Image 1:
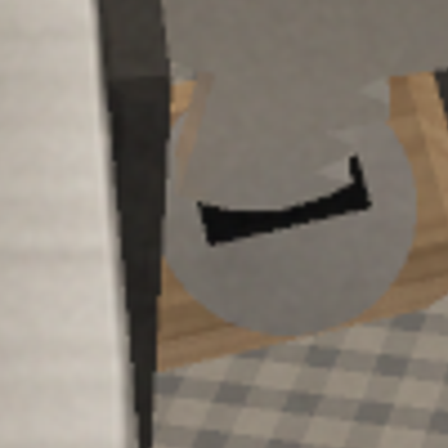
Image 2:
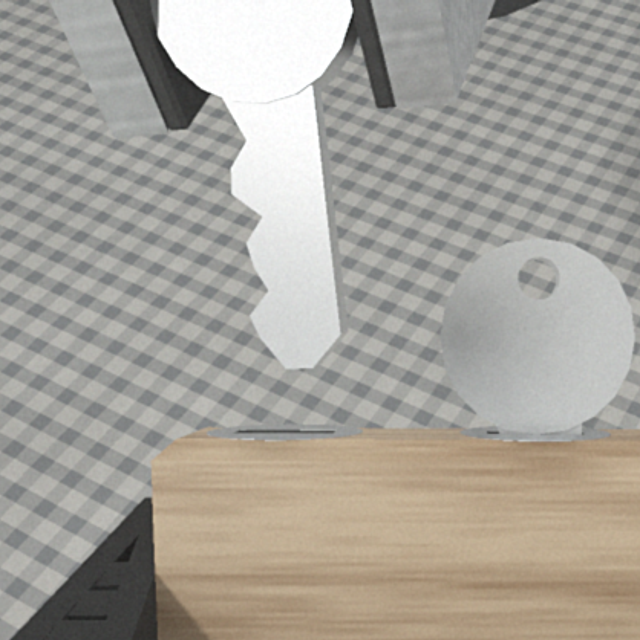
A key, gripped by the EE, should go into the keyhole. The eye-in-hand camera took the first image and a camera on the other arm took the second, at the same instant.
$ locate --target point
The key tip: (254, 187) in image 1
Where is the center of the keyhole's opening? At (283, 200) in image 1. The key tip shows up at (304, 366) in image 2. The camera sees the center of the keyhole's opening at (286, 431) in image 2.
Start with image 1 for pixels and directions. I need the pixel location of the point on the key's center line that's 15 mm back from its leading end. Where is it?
(290, 103)
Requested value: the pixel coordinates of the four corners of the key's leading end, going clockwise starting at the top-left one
(228, 165), (278, 164), (281, 209), (231, 210)
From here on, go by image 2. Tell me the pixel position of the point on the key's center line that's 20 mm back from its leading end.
(276, 149)
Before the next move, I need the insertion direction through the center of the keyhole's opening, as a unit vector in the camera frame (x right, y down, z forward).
[-0.01, 0.99, 0.13]
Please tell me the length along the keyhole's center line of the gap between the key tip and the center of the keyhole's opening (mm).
6.4
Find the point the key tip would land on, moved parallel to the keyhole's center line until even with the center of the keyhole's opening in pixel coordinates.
(305, 432)
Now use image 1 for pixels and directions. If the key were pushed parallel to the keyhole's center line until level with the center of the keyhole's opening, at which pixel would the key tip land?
(248, 203)
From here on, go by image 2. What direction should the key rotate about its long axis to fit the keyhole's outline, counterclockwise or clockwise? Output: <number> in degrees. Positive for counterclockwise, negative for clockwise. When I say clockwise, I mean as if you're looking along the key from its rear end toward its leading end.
11.9
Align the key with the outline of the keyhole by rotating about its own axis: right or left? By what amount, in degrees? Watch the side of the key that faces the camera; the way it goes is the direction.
11.9° right
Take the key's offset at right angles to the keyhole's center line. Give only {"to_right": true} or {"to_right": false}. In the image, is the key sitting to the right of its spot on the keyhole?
{"to_right": true}
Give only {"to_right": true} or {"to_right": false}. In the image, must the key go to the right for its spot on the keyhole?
{"to_right": false}
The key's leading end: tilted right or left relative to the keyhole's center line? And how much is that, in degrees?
6.2° right
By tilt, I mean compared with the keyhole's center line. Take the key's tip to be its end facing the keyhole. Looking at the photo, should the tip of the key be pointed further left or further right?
It should be pointed further left.
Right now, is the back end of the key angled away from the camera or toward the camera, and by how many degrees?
Toward the camera, 5.4 degrees
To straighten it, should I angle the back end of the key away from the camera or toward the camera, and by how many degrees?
Away from the camera, 5.4 degrees
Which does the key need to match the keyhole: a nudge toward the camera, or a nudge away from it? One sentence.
It needs a nudge away from the camera.
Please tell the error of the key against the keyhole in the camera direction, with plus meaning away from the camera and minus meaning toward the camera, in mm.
-0.6 mm
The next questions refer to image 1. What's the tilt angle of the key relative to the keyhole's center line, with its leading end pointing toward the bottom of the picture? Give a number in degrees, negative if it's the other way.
7.3
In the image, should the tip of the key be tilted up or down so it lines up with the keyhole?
up
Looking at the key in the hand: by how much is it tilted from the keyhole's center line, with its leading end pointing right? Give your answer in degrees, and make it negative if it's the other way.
-3.7
